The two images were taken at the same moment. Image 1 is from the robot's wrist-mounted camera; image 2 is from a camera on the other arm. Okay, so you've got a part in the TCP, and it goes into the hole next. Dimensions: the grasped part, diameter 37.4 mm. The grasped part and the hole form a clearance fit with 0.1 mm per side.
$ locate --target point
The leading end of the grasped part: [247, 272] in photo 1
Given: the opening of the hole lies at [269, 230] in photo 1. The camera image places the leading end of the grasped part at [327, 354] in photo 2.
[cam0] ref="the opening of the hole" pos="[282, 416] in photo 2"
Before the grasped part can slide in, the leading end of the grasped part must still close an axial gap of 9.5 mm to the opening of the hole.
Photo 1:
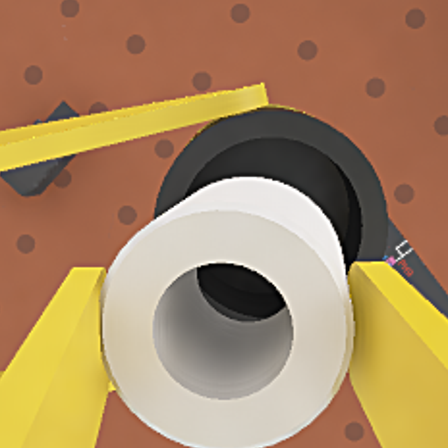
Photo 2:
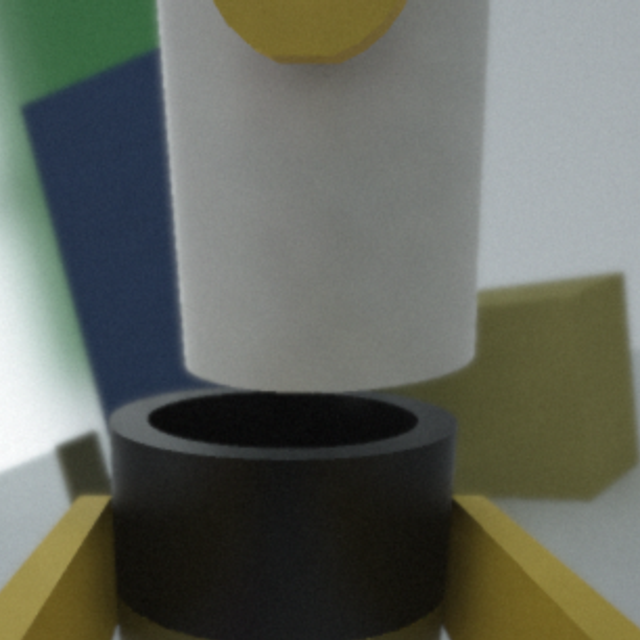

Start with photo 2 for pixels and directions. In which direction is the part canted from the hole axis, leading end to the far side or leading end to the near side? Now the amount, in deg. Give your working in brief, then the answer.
If it were straight, the part would be seen about 81° from end-on
It's seen about 77° from end-on
Its back end leans 81 - 77 = 4° to the near side, so its leading end points to the far side
Answer: Far side, 4°
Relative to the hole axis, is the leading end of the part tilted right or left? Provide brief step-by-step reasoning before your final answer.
Leading end at [327, 354]
30 mm back along its center line: [323, 101]
If it were straight, that would be at [335, 101]
The difference has a component of 12.1 px left
At about 8.44 px/mm, that's 12.1 / 8.44 = 1.4 mm
Its back end leans asin(1.4 / 30) = 3° that way, so its leading end points right
Answer: Right
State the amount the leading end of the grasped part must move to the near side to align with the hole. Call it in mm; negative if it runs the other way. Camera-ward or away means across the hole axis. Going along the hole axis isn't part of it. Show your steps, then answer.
Leading end at [327, 354], hole at [282, 416]
Gap along the axis ≈ 9.5 mm
Pushed straight in, it lands at [325, 425]
Its miss has a component of 9.0 px to the near side
Scale that way ≈ 1.58 px/mm
Offset = 9.0 / 1.58 = 5.7 mm
Answer: -5.7
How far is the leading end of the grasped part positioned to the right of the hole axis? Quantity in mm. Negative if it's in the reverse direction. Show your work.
Leading end at [327, 354], hole at [282, 416]
Gap along the axis ≈ 9.5 mm
Pushed straight in, it lands at [325, 425]
Its miss has a component of 44.0 px right
Scale that way ≈ 7.33 px/mm
Offset = 44.0 / 7.33 = 6.0 mm
Answer: +6.0
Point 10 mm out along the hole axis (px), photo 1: [271, 238]
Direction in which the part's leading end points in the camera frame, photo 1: [0.13, -0.22, 0.97]
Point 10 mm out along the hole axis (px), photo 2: [283, 343]
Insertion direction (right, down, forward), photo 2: [0.00, 0.94, 0.35]
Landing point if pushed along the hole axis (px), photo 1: [247, 262]
